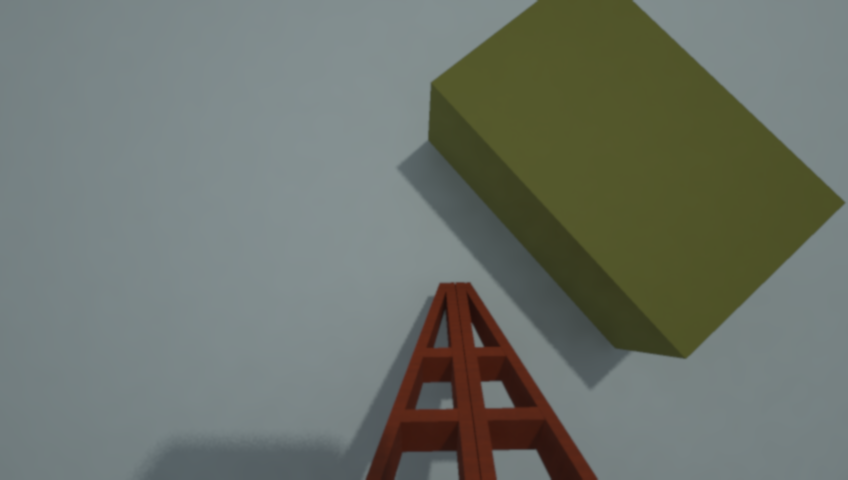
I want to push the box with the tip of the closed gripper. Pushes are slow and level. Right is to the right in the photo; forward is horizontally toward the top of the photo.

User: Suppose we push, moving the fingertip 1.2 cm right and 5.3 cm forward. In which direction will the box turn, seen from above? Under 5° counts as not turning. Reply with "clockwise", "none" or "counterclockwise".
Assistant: clockwise

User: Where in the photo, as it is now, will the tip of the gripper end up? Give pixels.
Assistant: (491, 112)

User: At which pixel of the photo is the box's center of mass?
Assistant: (603, 166)
